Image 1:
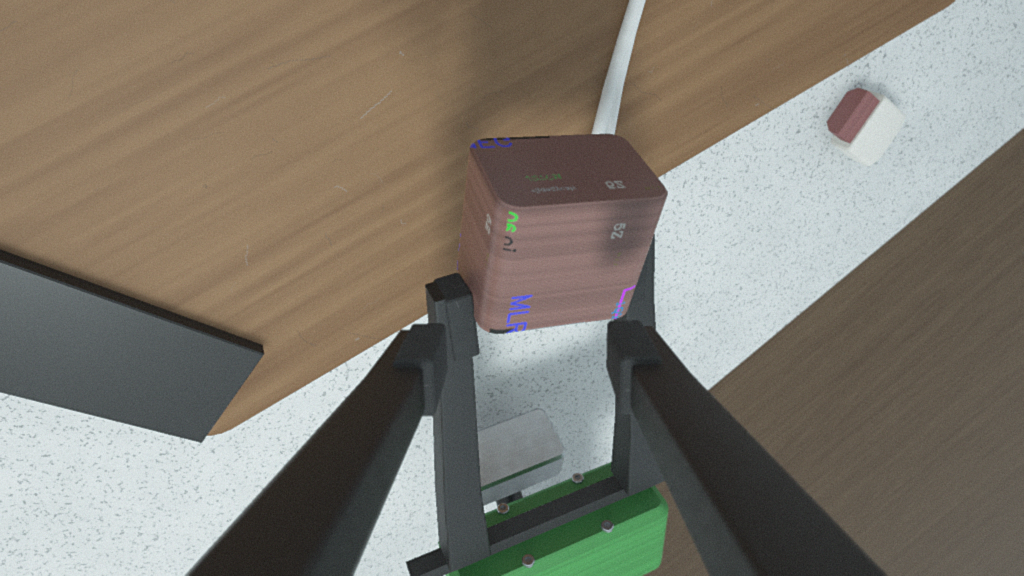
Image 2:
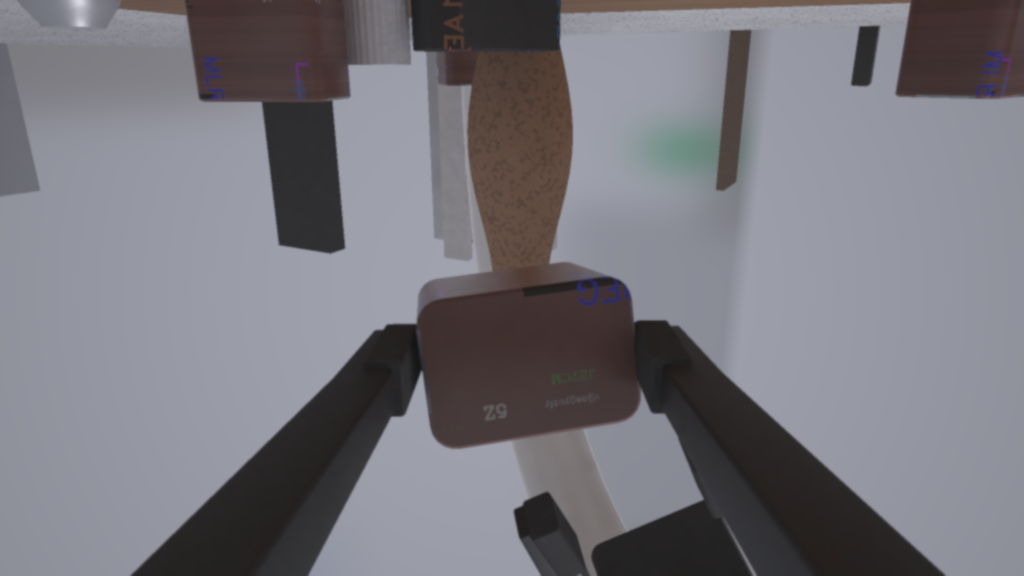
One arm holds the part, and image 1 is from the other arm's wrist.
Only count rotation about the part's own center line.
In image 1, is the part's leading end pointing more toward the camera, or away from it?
Toward
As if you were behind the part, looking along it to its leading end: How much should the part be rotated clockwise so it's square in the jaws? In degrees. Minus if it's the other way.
6
